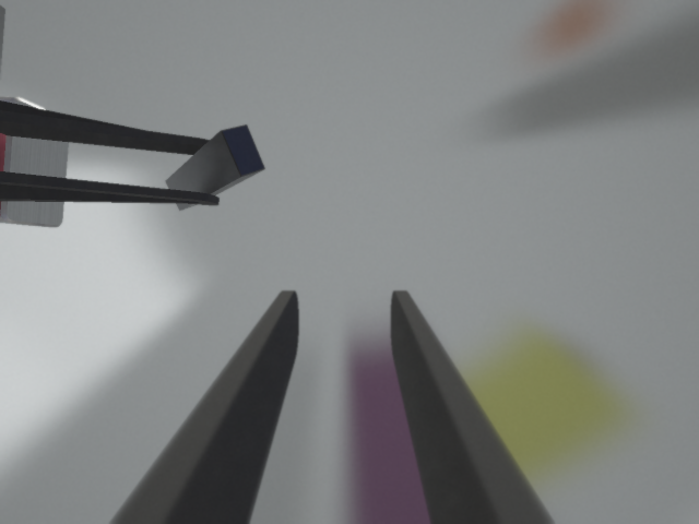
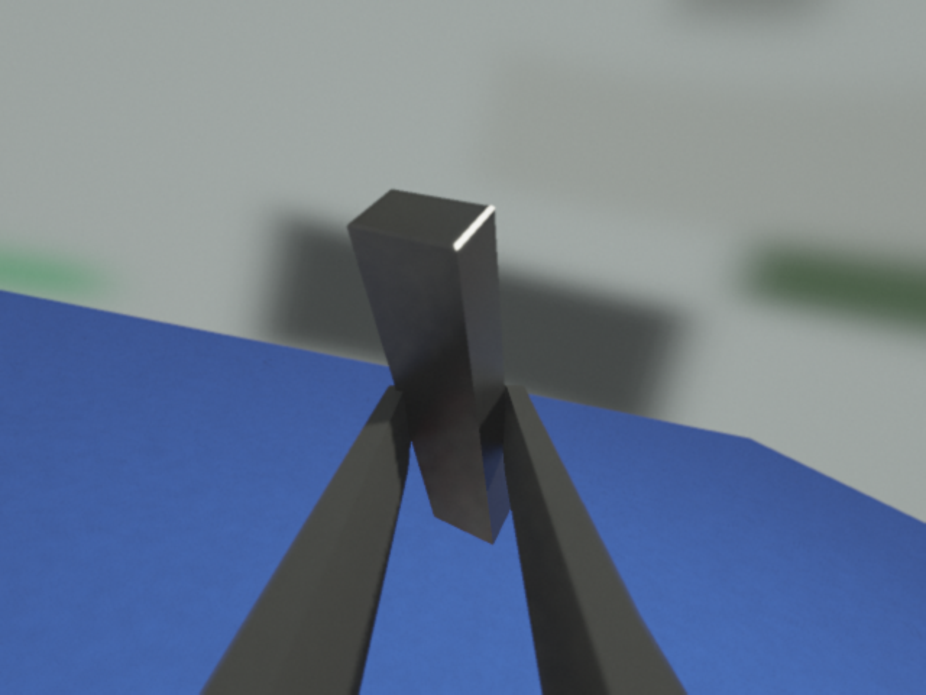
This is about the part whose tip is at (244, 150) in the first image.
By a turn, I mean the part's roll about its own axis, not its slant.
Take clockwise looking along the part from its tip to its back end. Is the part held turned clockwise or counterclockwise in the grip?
counterclockwise
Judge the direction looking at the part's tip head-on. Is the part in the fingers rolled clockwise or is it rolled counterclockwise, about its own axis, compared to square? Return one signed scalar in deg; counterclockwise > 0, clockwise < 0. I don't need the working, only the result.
+28.2
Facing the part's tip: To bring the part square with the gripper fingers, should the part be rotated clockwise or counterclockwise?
clockwise
